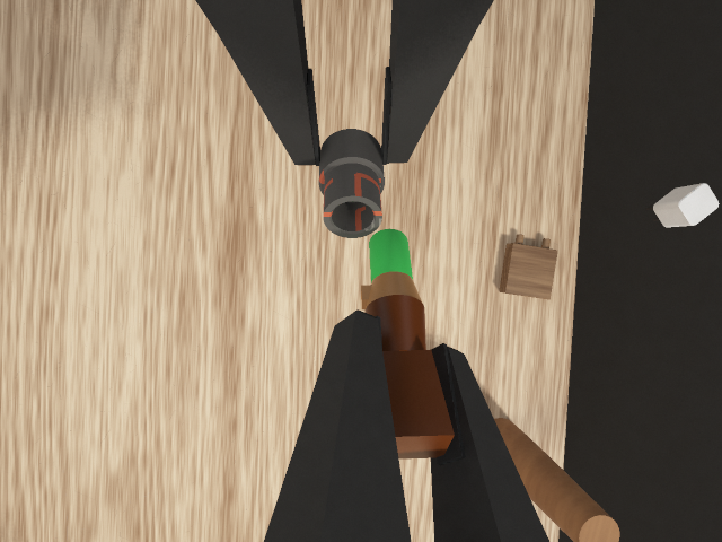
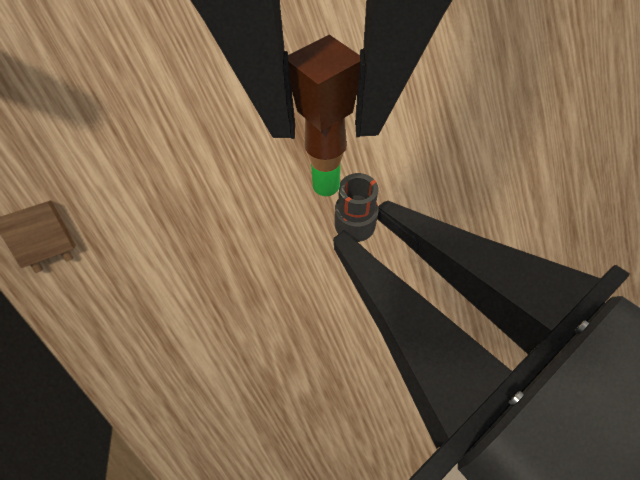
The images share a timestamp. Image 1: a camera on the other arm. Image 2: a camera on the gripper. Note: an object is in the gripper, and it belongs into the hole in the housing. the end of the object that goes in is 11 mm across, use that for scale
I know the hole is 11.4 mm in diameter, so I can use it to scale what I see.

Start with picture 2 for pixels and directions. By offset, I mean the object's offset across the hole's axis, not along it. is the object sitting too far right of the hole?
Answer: no

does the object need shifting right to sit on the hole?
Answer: yes

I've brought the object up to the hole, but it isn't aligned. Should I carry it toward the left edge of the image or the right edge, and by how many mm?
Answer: The right edge, 13.0 mm
